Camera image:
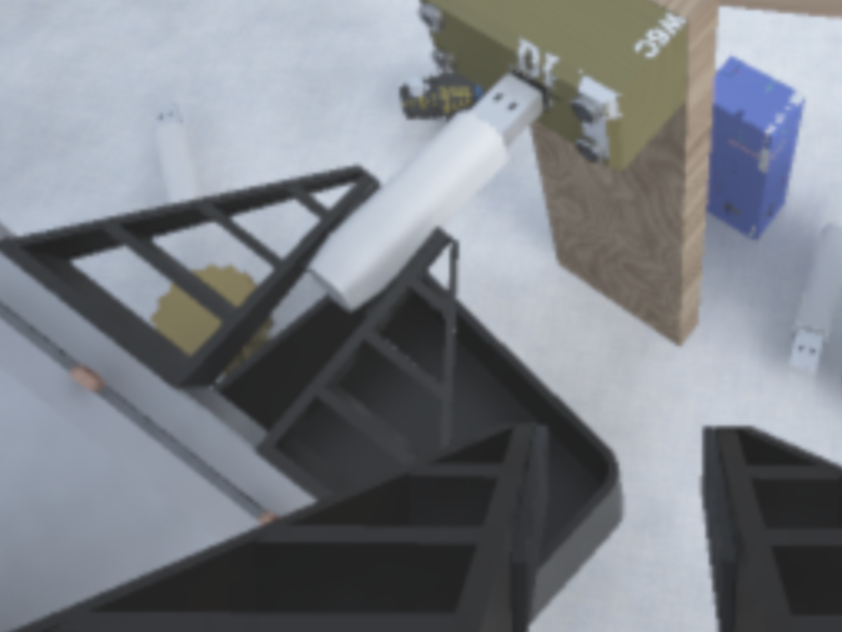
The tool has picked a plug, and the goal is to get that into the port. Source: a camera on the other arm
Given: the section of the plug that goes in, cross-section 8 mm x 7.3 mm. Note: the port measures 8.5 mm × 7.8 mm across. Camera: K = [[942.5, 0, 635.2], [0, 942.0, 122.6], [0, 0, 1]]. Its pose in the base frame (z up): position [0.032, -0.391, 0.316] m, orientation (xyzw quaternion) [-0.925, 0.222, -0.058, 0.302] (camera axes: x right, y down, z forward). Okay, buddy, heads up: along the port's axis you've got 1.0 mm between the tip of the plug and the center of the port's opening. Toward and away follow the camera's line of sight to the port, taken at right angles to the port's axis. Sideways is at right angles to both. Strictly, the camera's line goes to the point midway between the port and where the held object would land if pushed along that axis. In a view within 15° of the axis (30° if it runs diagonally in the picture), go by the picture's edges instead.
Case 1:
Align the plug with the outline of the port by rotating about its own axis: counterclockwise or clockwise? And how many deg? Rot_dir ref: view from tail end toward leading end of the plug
Can't tell exactly from this view: somewhere between 16.0° clockwise and 21.0° counterclockwise. I'd look again from closer, or from another side.
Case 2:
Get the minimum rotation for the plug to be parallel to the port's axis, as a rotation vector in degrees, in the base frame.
[0, 0, 0]
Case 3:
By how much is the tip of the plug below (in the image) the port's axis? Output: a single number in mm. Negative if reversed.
0.1
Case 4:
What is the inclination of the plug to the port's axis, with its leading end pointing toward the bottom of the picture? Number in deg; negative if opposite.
0.3
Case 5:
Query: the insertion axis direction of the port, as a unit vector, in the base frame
[0.89, 0.45, 0.00]
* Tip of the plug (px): (528, 94)
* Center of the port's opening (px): (531, 90)
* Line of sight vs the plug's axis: 65.8°
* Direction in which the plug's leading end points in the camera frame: [0.60, -0.65, 0.46]
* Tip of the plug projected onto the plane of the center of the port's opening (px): (531, 90)
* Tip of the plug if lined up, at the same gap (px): (527, 94)
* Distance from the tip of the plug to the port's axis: 0.1 mm
